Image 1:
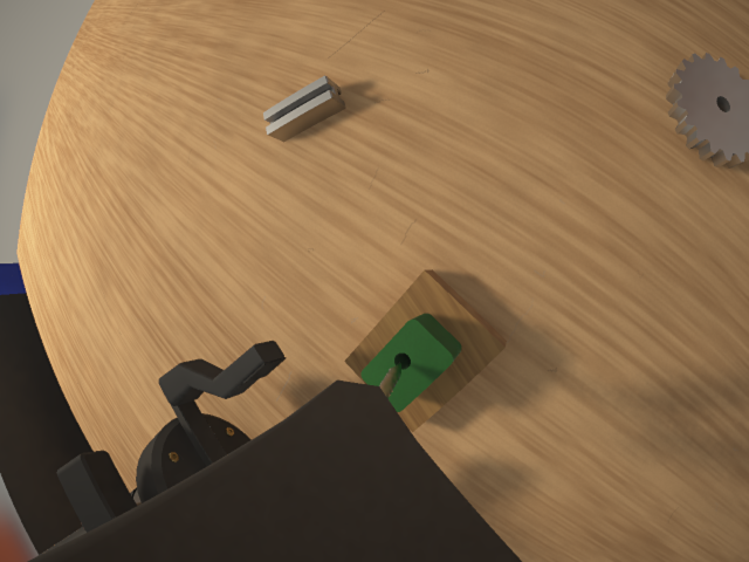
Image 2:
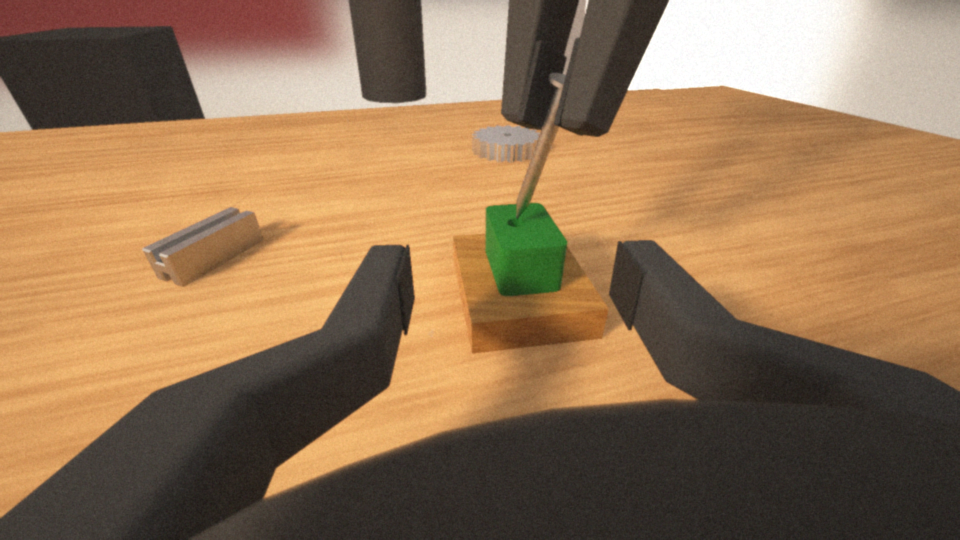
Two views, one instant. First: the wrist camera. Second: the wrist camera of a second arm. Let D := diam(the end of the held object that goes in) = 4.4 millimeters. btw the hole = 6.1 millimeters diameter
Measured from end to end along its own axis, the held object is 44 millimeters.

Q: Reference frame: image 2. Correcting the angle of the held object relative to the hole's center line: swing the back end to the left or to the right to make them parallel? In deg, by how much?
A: Left, 14.2 deg
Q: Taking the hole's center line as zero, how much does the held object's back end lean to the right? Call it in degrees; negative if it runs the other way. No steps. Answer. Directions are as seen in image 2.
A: +14.2
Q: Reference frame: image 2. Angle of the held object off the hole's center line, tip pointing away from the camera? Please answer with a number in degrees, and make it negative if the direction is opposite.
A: +7.2
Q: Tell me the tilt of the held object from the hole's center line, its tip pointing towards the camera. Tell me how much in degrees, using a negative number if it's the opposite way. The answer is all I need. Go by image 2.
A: -7.2
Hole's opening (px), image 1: (402, 361)
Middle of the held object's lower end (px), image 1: (400, 363)
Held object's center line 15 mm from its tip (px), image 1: (386, 387)
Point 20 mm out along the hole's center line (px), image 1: (380, 377)
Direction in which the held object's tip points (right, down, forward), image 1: [0.35, -0.31, 0.88]
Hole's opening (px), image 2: (516, 222)
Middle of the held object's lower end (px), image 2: (517, 218)
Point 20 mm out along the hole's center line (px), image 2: (519, 163)
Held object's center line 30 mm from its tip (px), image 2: (549, 131)
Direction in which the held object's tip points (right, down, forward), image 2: [-0.23, 0.72, 0.66]
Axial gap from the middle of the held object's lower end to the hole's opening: 1.7 mm
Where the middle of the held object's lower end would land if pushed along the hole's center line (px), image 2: (516, 223)
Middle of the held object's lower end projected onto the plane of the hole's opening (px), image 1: (402, 362)
